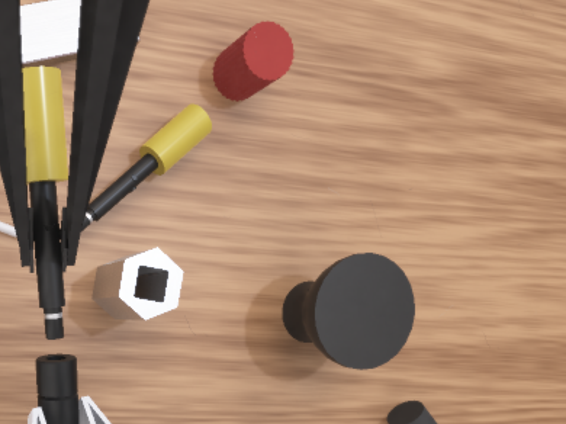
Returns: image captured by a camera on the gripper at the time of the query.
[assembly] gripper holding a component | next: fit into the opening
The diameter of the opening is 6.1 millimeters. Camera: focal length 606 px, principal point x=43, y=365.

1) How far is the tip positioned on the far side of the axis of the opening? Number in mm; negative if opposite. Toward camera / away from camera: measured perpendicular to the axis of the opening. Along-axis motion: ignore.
1.4
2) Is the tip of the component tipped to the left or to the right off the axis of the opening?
right
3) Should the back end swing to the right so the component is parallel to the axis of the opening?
yes
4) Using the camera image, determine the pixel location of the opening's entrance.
x=56, y=357
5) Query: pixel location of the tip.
x=55, y=337
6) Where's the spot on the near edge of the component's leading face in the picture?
x=55, y=339
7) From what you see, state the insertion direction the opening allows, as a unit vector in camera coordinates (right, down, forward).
[0.05, 0.97, 0.22]
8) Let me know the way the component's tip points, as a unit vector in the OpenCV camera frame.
[0.08, 0.97, 0.23]
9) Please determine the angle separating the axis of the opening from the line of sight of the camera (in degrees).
78
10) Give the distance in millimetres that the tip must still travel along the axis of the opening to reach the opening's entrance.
6.0 mm
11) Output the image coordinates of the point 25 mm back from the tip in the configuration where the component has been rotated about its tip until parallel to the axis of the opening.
x=51, y=254
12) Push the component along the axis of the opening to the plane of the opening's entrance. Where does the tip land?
x=55, y=356
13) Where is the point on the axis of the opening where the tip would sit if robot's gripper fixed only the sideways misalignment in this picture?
x=55, y=338
